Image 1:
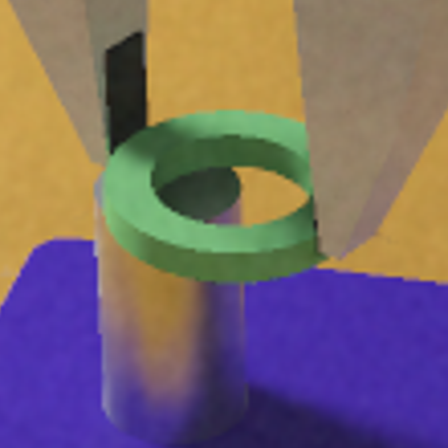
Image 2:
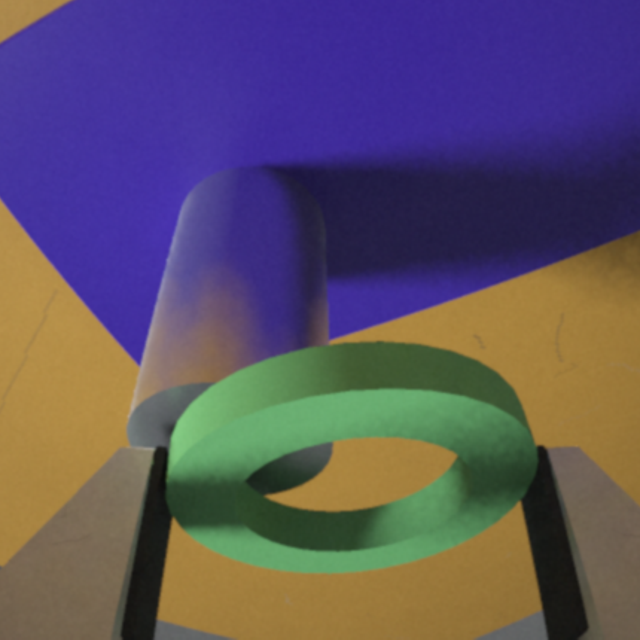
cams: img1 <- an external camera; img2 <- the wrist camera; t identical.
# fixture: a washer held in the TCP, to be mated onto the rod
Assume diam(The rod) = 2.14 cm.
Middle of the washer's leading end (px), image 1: [231, 211]
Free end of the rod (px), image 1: [167, 188]
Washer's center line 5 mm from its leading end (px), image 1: [232, 182]
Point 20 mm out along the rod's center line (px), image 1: [162, 69]
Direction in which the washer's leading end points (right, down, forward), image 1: [-0.05, 0.82, 0.57]
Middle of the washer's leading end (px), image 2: [349, 458]
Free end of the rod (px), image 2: [229, 447]
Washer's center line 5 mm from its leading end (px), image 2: [354, 500]
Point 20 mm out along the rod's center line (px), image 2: [213, 629]
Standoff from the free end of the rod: 1.0 mm
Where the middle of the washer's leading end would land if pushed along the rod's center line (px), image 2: [349, 450]
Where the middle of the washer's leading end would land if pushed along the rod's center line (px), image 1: [232, 217]
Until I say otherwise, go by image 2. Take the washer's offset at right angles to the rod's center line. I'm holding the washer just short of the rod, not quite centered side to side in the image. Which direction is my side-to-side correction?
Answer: Leftward.
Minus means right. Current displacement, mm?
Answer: -12.4 mm
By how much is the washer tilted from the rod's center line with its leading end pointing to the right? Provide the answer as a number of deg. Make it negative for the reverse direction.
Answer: -3
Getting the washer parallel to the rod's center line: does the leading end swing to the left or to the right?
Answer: Right
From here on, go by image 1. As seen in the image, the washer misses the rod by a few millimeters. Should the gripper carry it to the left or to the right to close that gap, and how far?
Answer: To the left, 9.1 mm
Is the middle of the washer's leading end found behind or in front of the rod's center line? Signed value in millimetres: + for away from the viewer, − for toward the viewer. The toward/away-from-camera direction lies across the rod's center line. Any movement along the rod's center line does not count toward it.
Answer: -8.4
